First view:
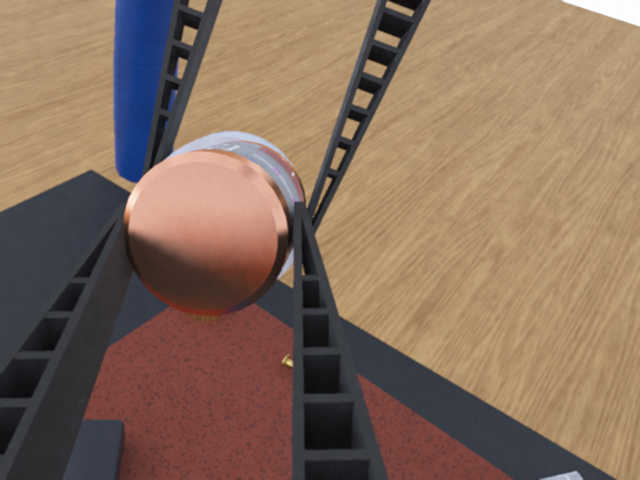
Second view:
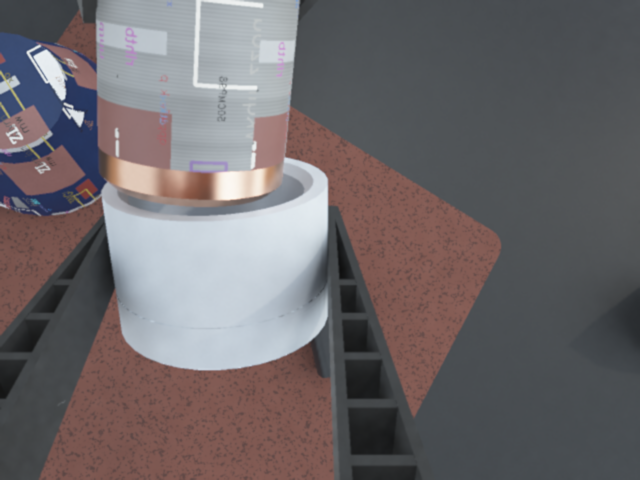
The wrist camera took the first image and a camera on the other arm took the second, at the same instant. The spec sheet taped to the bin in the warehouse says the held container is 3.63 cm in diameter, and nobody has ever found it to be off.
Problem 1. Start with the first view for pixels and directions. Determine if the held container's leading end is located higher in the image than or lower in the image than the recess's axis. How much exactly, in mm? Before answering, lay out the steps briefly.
Leading end at [243, 204], recess at [224, 219]
Gap along the axis ≈ 2.1 mm
Pushed straight in, it lands at [244, 203]
Its miss has a component of 16.0 px up in the image
Scale that way ≈ 3.41 px/mm
Offset = 16.0 / 3.41 = 4.7 mm
Answer: higher, 4.7 mm

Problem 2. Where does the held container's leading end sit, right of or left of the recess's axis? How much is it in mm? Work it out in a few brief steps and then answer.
Leading end at [243, 204], recess at [224, 219]
Gap along the axis ≈ 2.1 mm
Pushed straight in, it lands at [244, 203]
Its miss has a component of 20.2 px right
Scale that way ≈ 3.47 px/mm
Offset = 20.2 / 3.47 = 5.8 mm
Answer: right, 5.8 mm

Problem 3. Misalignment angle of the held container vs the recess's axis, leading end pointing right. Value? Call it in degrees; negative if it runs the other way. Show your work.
Leading end at [243, 204]
30 mm back along its center line: [220, 223]
If it were straight, that would be at [235, 224]
The difference has a component of 15.4 px left
At about 4.2 px/mm, that's 15.4 / 4.2 = 3.7 mm
Its rear end leans asin(3.7 / 30) = 7° that way, so its leading end points right
Answer: 7
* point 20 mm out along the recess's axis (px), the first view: [217, 233]
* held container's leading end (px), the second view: [192, 181]
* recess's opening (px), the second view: [217, 182]
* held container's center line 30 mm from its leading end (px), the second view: [199, 26]
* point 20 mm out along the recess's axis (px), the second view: [210, 87]
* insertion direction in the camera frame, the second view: [0.01, 0.92, 0.39]
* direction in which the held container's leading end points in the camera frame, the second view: [-0.11, 0.93, 0.36]
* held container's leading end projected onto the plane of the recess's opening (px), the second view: [193, 191]

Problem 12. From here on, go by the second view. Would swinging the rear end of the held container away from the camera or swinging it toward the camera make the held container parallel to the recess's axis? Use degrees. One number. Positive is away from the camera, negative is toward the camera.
-1

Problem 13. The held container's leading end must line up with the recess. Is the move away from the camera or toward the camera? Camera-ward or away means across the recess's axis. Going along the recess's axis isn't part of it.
away

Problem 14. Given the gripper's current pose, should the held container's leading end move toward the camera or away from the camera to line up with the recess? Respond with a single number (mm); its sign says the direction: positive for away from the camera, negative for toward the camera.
5.6

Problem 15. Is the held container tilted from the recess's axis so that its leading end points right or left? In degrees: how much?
left, 7°

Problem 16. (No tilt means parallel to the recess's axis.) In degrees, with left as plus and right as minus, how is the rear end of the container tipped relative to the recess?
-7°
